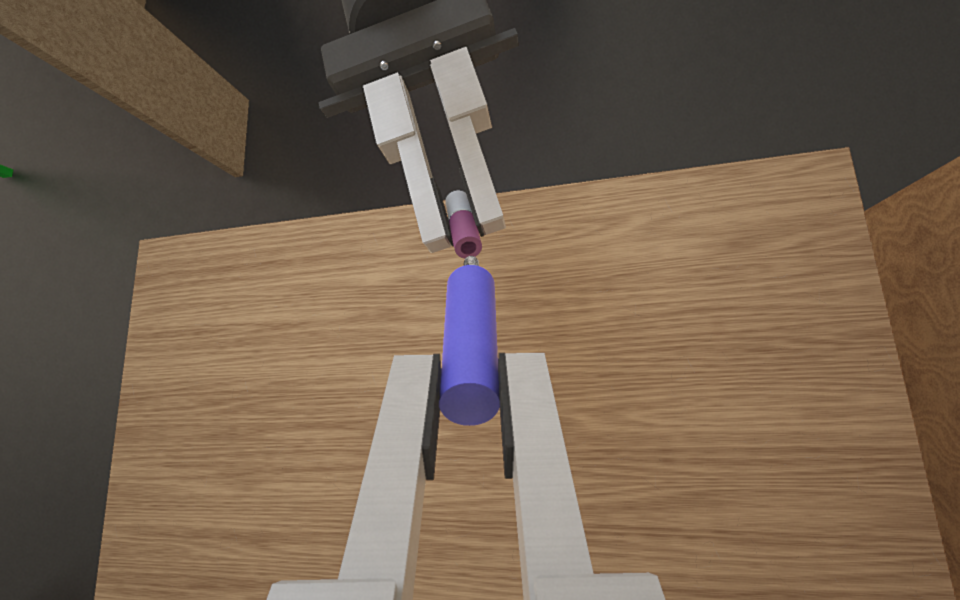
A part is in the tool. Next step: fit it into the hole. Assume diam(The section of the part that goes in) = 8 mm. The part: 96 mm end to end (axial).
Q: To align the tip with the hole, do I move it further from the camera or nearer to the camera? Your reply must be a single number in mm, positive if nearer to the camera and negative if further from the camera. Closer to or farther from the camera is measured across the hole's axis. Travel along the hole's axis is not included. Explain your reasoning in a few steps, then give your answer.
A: Tip at (471, 262), hole at (468, 247)
Gap along the axis ≈ 8.9 mm
Pushed straight in, it lands at (468, 251)
Its miss has a component of 3.9 px further from the camera
Scale that way ≈ 1.52 px/mm
Offset = 3.9 / 1.52 = 2.6 mm
Final answer: 2.6
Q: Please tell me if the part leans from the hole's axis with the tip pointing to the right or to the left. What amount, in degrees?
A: 6° right
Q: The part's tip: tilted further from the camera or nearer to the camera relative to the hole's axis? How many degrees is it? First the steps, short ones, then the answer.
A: If it were straight, the part would be seen about 41° from end-on
It's seen about 27° from end-on
Its tail end leans 41 - 27 = 14° nearer to the camera, so its tip points further from the camera
Final answer: 14° further
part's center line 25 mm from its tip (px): (470, 287)
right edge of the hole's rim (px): (476, 246)
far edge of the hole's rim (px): (469, 254)
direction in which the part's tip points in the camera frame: [-0.01, -0.54, 0.84]
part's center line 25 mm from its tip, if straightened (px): (479, 296)
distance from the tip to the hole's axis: 2.6 mm
